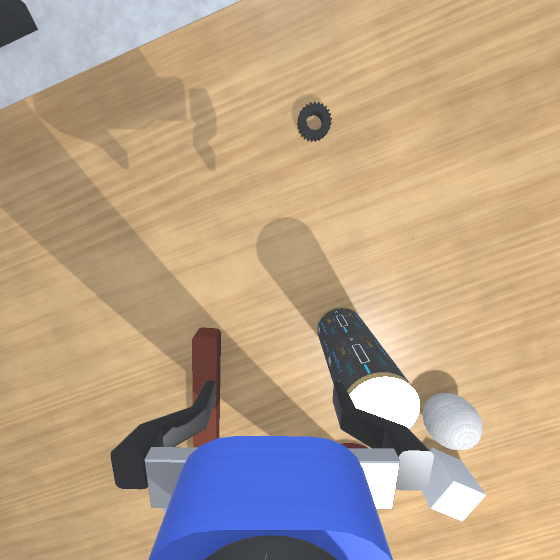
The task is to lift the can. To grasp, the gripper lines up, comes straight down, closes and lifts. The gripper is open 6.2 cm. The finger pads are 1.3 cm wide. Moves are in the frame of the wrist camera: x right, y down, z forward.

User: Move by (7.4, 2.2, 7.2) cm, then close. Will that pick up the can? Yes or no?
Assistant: Yes

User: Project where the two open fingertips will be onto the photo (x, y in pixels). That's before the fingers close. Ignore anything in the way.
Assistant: (331, 381) and (409, 382)
